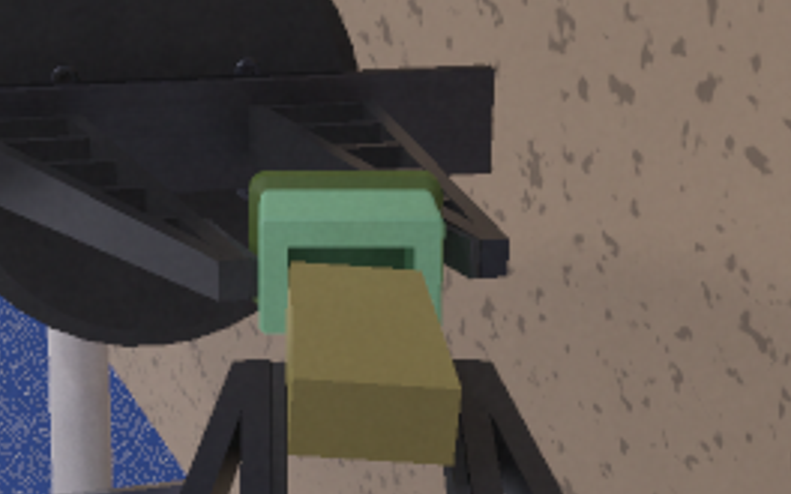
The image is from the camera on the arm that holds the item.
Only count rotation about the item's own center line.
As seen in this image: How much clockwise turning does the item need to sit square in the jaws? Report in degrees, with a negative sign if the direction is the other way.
-4
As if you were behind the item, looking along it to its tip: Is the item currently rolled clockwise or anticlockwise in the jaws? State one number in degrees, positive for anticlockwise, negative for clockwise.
-4
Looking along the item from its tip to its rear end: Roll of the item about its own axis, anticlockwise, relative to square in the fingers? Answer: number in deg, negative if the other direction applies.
4
